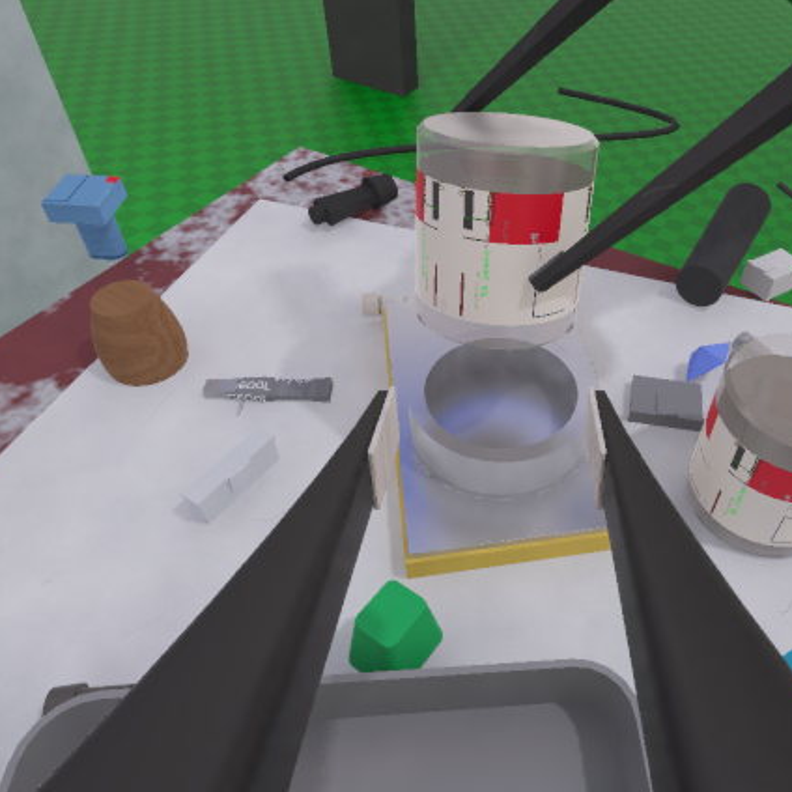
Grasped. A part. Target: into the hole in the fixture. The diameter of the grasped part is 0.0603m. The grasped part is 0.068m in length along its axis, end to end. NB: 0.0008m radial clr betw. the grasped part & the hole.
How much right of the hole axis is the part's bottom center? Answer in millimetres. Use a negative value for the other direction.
-3.5

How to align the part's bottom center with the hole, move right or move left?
right

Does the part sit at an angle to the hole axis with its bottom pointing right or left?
left

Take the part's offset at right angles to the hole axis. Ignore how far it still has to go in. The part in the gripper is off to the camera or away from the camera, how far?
Away from the camera, 6.5 mm.

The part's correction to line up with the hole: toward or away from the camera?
Toward

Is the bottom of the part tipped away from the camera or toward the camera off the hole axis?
toward

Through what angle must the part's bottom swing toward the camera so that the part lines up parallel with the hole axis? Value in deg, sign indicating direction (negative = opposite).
-16
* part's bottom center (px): (495, 315)
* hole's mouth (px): (501, 389)
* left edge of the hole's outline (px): (424, 385)
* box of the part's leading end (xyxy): [420, 287, 569, 349]
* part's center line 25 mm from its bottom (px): (500, 251)
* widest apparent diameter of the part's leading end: 149 px
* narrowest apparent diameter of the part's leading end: 62 px
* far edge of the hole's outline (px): (503, 337)
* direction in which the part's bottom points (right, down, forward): [-0.08, 0.86, 0.50]
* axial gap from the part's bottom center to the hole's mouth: 33.0 mm
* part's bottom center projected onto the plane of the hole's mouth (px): (493, 377)
